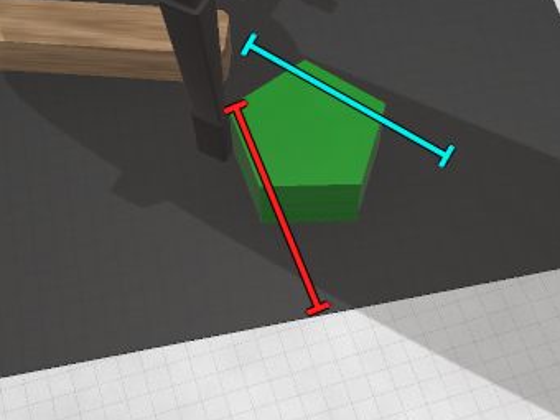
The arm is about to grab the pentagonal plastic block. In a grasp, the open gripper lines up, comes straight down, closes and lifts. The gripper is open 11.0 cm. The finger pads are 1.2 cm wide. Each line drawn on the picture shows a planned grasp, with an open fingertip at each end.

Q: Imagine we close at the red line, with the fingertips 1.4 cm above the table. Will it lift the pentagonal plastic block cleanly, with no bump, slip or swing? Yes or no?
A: Yes
